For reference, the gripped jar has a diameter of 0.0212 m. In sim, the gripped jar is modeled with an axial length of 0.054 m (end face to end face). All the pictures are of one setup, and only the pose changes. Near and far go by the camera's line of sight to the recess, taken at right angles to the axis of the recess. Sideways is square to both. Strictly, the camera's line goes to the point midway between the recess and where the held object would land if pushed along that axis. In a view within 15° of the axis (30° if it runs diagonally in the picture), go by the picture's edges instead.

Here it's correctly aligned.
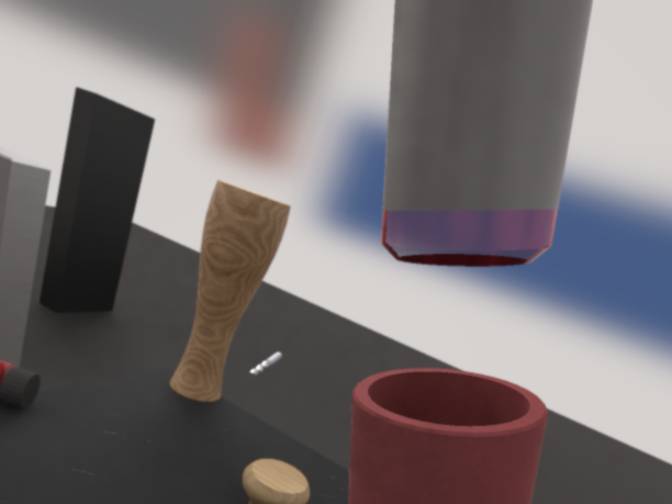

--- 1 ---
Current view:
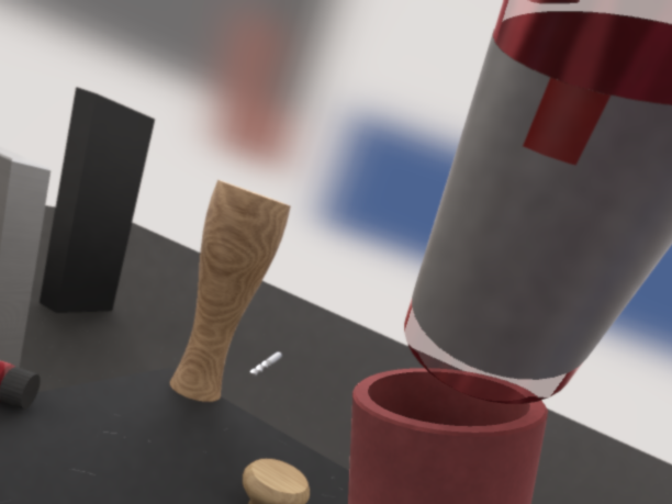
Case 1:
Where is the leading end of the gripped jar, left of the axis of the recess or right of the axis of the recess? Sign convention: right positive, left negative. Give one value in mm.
+4
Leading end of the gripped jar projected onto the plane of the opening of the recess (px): (474, 410)

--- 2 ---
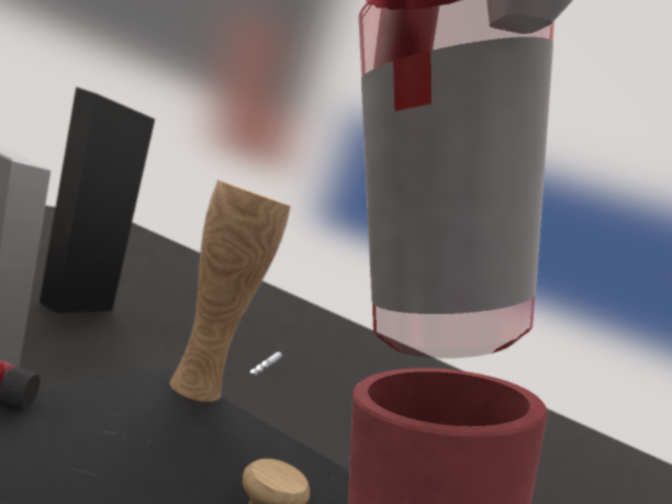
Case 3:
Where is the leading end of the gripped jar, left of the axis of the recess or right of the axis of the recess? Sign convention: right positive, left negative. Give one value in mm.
0
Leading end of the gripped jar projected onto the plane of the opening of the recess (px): (443, 394)

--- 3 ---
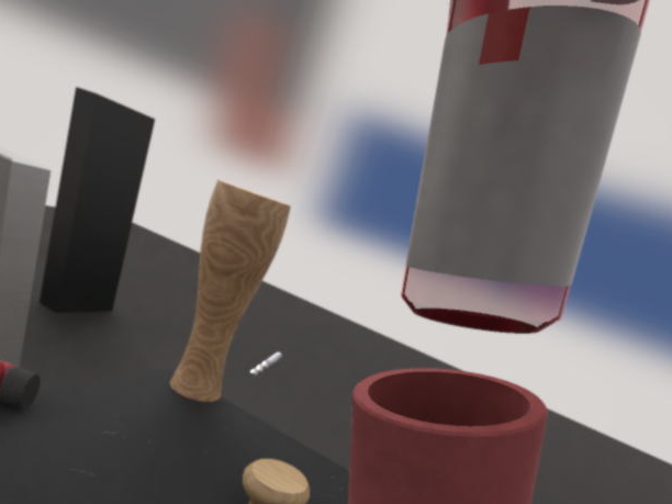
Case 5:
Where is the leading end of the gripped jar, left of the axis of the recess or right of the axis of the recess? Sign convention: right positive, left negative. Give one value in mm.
+3
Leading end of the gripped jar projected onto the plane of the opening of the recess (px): (465, 393)

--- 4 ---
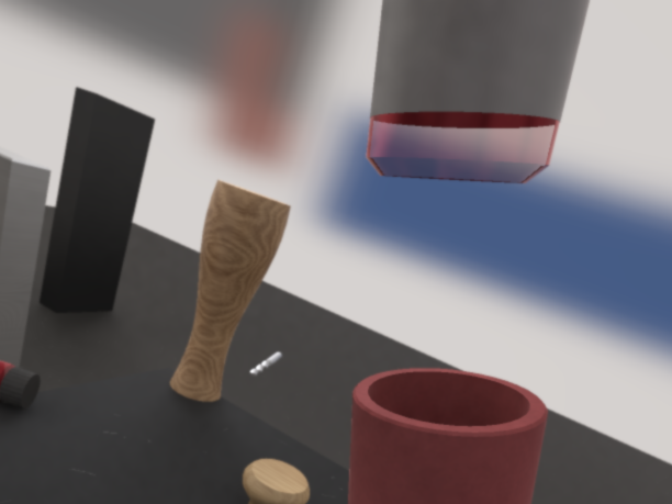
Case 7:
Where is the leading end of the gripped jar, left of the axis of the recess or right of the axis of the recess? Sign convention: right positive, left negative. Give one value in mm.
-2
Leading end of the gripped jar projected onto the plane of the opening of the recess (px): (428, 401)

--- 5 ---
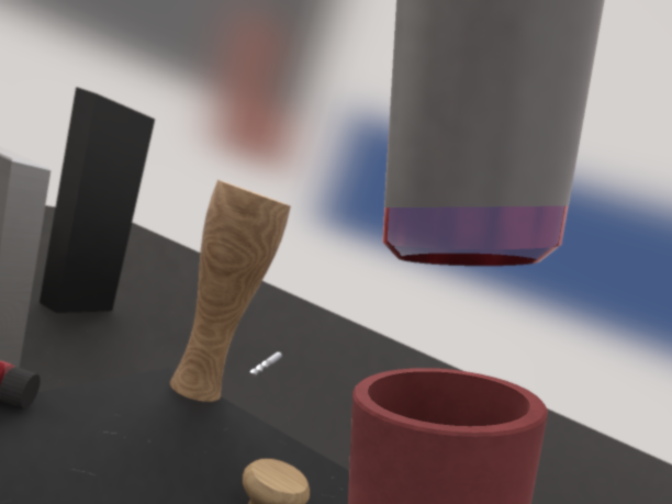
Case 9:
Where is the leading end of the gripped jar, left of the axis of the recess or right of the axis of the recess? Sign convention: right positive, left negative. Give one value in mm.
+1
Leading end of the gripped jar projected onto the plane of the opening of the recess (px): (449, 402)

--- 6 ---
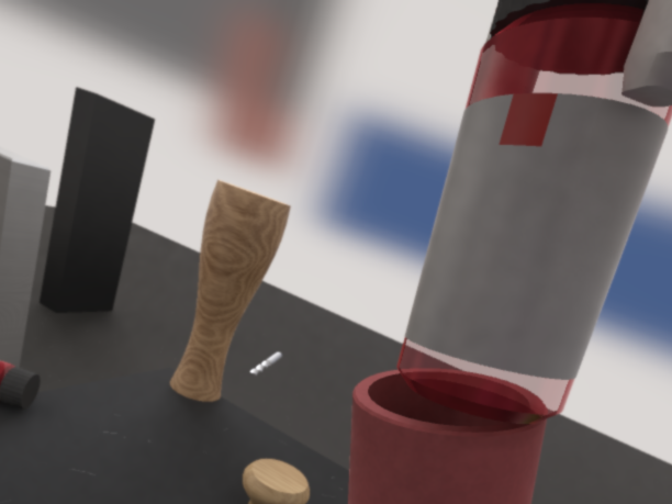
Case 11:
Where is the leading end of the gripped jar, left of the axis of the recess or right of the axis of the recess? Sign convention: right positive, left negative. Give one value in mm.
+4
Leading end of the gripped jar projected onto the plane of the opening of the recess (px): (470, 412)

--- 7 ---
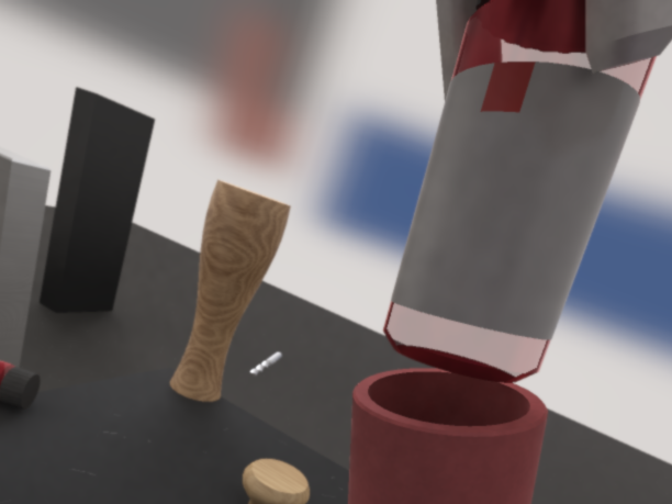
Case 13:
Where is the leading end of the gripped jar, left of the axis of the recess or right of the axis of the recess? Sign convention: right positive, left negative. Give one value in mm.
+1
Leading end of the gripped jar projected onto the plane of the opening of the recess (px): (449, 400)
